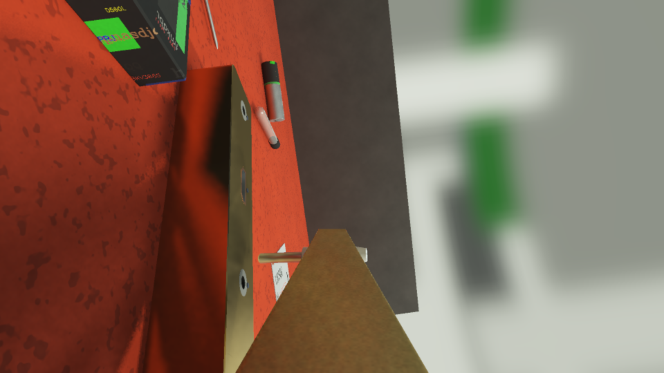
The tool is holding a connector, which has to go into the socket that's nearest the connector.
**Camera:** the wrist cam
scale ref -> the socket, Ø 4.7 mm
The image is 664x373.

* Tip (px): (259, 258)
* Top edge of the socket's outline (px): (242, 275)
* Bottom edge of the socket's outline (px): (243, 289)
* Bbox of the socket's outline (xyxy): [241, 275, 244, 289]
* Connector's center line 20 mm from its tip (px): (309, 256)
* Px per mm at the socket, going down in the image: 2.9
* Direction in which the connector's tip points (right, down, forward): [-0.98, 0.07, 0.16]
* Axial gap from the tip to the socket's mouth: 4 mm
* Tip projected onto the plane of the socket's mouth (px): (249, 259)
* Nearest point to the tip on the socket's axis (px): (254, 281)
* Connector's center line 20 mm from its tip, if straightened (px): (310, 251)
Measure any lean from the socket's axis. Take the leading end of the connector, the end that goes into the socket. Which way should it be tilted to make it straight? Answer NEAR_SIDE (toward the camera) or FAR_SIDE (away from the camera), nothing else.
NEAR_SIDE
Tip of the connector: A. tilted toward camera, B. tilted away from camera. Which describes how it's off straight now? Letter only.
B
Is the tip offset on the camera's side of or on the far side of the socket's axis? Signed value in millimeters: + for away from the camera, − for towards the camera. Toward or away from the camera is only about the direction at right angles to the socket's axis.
11
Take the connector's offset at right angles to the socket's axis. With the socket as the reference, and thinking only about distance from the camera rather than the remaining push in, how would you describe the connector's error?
Further from the camera than the target
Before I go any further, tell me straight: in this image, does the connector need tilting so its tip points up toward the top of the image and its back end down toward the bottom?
No
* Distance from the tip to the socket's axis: 14 mm
